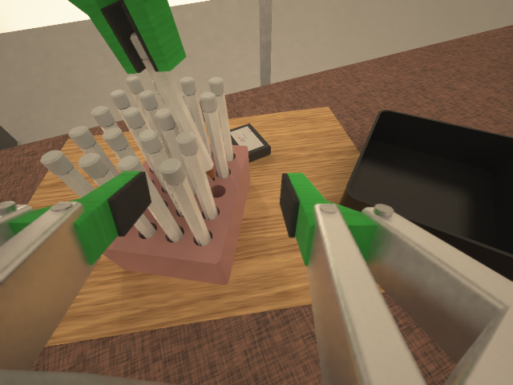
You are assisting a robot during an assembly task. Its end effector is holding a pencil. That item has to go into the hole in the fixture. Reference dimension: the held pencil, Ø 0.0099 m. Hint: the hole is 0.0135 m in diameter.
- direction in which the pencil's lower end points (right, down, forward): [0.21, 0.61, 0.76]
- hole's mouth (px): (217, 191)
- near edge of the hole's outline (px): (219, 197)

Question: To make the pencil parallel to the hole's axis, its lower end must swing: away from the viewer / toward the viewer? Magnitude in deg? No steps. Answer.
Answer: 2.8° away

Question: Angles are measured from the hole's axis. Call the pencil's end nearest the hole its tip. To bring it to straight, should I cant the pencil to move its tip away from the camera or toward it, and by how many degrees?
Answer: Tip away from the camera, 2.8°

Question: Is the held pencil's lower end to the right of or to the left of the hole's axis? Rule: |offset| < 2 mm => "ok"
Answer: ok
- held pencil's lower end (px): (214, 180)
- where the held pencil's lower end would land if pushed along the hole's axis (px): (217, 190)
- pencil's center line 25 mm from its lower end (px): (202, 156)

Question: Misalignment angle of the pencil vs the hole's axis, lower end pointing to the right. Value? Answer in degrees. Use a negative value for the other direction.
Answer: +8.8

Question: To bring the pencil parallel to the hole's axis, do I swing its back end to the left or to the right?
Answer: right
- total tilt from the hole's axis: 9.2°
